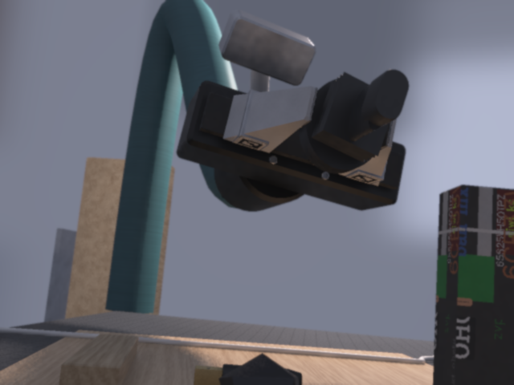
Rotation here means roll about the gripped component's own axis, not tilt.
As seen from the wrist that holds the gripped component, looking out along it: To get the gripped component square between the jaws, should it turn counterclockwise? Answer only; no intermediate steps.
No
